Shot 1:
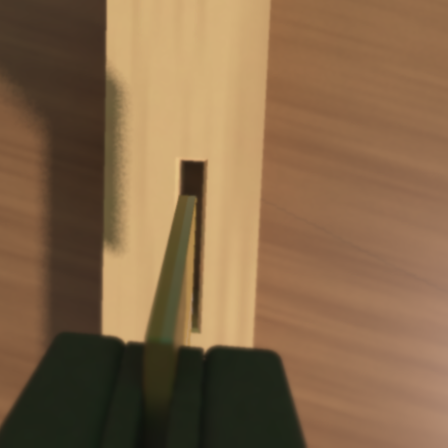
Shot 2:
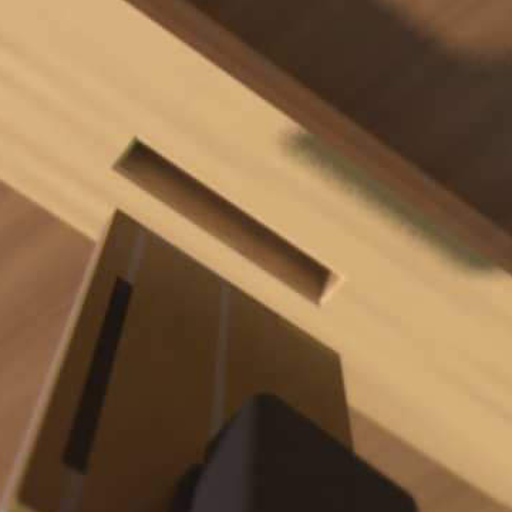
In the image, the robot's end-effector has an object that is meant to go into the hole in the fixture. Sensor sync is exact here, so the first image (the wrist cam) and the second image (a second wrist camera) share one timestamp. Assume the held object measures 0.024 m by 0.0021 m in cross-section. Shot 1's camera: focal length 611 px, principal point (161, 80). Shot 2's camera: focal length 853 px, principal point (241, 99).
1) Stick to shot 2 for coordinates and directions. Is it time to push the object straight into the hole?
Yes. It's lined up and straight, so push it straight in.
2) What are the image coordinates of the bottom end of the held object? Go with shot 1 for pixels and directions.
(184, 287)
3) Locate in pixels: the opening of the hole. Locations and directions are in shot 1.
(188, 246)
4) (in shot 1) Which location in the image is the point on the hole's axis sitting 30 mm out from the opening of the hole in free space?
(169, 372)
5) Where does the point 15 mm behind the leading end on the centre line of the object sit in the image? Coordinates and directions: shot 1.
(174, 357)
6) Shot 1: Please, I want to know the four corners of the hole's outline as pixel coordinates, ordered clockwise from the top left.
(179, 160), (204, 161), (197, 330), (173, 328)
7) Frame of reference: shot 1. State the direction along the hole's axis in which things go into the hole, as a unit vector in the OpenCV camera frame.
[0.10, -0.13, 0.99]
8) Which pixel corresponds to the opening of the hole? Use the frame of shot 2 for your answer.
(231, 224)
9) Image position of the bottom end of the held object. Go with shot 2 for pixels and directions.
(224, 290)
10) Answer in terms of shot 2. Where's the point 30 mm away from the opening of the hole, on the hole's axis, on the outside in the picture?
(219, 430)
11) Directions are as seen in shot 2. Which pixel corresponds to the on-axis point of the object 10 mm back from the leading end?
(219, 360)
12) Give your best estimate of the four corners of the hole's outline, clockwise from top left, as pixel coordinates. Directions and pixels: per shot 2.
(137, 140), (341, 279), (320, 302), (117, 167)
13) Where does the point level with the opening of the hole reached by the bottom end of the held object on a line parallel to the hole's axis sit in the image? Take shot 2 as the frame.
(229, 224)
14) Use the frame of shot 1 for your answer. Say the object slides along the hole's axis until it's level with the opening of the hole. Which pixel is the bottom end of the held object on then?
(190, 248)
